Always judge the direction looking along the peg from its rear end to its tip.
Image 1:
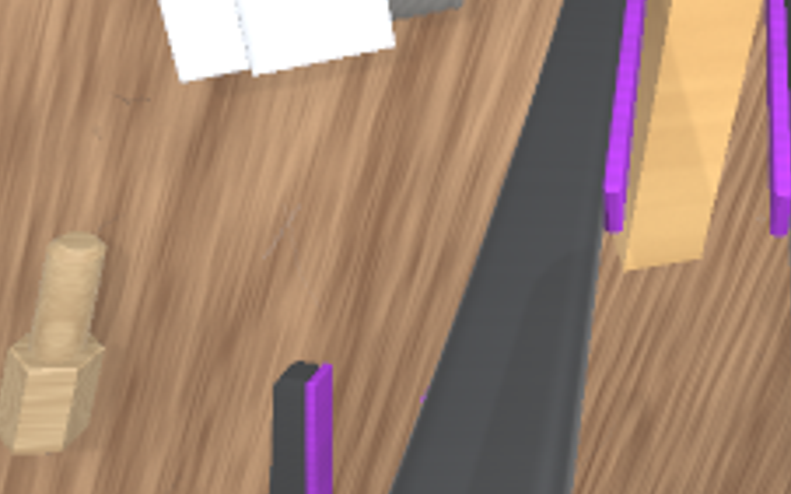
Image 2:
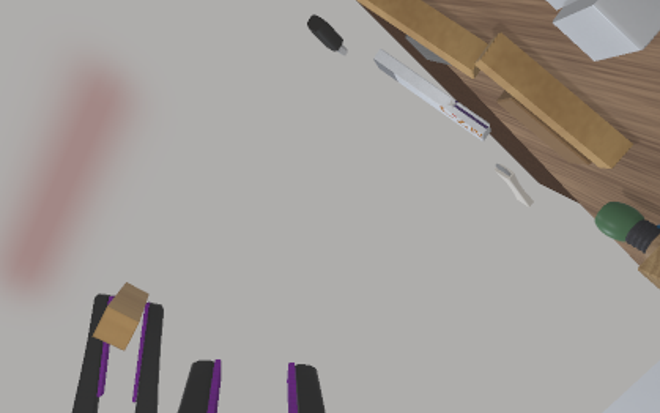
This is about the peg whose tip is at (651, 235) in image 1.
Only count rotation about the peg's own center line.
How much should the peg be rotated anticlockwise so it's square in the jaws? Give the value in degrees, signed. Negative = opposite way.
-19
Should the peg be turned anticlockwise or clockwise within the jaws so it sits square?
clockwise
